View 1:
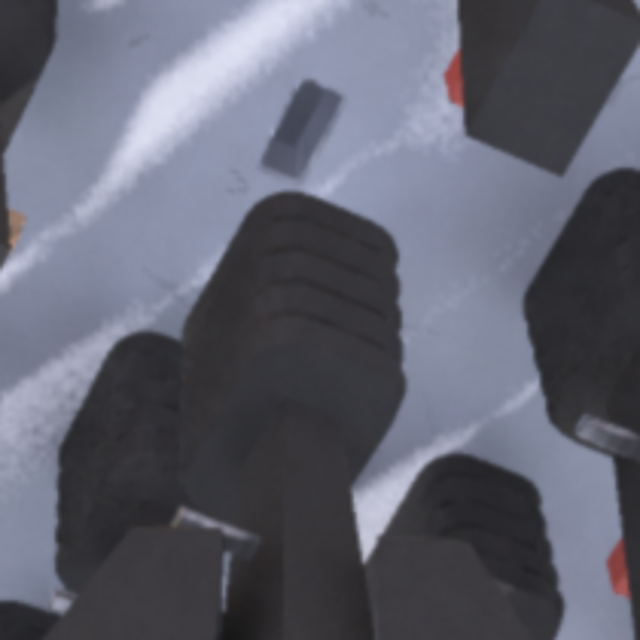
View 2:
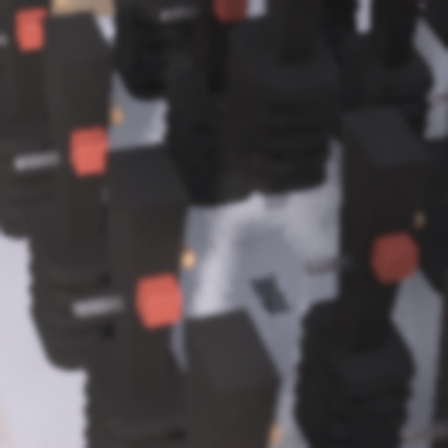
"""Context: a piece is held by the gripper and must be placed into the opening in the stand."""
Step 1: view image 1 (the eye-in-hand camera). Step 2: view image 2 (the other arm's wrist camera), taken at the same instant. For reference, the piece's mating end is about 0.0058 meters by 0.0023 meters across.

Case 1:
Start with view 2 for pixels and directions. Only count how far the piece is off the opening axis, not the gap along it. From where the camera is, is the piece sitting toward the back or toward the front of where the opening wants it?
front
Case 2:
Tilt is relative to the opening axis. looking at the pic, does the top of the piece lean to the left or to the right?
right
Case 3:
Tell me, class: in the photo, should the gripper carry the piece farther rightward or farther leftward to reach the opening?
It should carry it farther rightward.
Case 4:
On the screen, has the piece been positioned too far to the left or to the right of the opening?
It has been positioned too far to the left.
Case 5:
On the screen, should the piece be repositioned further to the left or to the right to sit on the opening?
It should be repositioned further to the right.
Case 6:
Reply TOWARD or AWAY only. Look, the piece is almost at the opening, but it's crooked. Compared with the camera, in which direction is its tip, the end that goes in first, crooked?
AWAY
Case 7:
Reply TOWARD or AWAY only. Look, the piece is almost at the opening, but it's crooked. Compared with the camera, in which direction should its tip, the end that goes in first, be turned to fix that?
TOWARD
